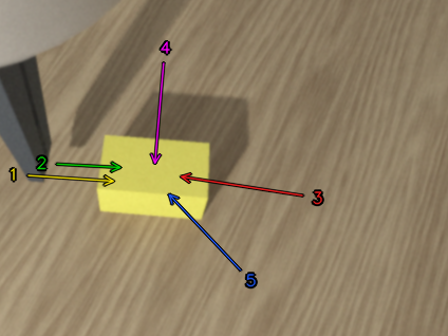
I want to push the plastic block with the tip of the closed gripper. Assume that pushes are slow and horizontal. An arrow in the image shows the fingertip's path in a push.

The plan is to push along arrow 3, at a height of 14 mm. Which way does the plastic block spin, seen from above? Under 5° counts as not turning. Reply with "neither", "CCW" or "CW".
neither

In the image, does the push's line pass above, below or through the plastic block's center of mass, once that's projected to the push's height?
Through it

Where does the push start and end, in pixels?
From (302, 195) to (181, 176)
